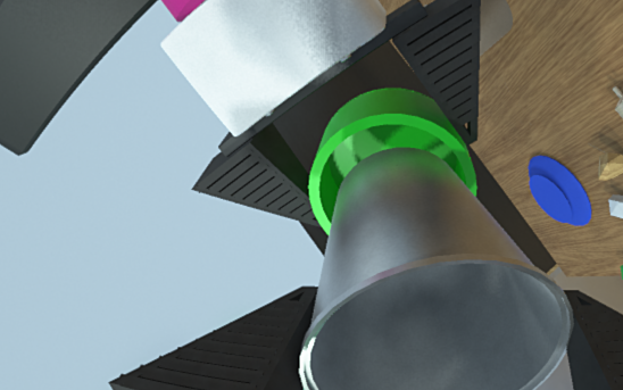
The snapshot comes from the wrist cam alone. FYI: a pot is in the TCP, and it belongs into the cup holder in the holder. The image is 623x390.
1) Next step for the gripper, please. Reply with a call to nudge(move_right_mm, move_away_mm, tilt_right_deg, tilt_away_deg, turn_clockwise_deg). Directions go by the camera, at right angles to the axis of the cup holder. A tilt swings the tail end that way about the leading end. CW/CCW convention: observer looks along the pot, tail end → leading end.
nudge(-2.5, -0.9, -7, -3, 0)

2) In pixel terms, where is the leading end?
(399, 203)

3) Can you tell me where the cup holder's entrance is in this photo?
(392, 193)

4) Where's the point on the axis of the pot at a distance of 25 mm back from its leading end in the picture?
(409, 243)

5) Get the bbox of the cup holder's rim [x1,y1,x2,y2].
[319, 124, 465, 253]

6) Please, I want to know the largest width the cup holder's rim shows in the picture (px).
147

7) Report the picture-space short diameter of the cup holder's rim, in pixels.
129

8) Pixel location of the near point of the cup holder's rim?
(391, 124)

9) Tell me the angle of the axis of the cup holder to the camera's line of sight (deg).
29

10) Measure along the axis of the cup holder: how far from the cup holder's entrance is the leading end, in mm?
6 mm

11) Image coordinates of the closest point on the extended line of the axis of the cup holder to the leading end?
(392, 201)
